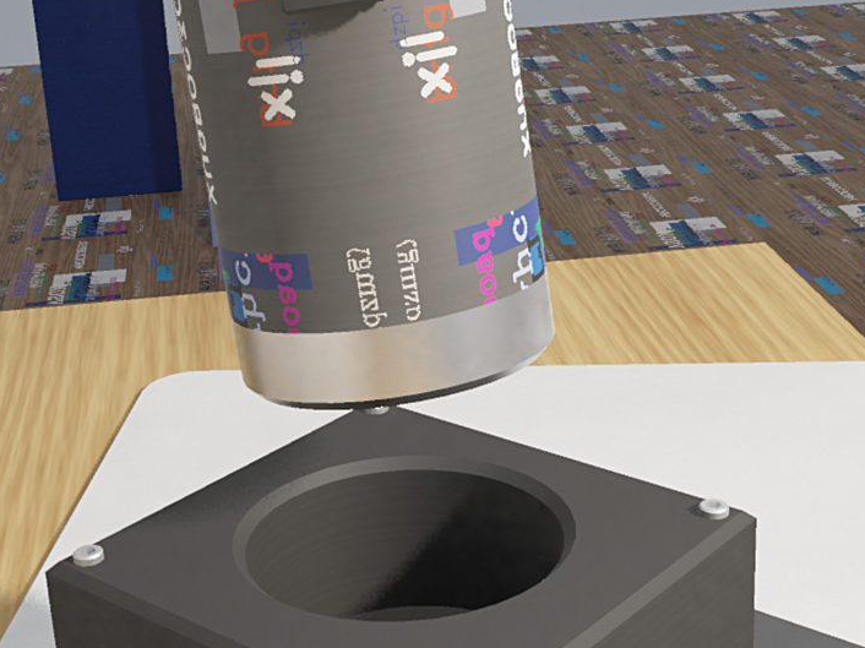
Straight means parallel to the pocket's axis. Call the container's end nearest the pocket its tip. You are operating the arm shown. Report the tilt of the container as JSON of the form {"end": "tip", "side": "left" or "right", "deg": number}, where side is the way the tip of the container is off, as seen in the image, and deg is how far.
{"end": "tip", "side": "right", "deg": 6}

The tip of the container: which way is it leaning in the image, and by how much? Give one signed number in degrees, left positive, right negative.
-6°

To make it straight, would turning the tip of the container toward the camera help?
No

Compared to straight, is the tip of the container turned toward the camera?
Yes

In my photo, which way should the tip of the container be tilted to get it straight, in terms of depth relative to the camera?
Away from the camera

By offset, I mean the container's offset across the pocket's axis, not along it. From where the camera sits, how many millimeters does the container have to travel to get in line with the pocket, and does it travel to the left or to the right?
1.0 mm, to the left

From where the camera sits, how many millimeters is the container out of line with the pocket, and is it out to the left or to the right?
1.0 mm, to the right

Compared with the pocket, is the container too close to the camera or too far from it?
Too far
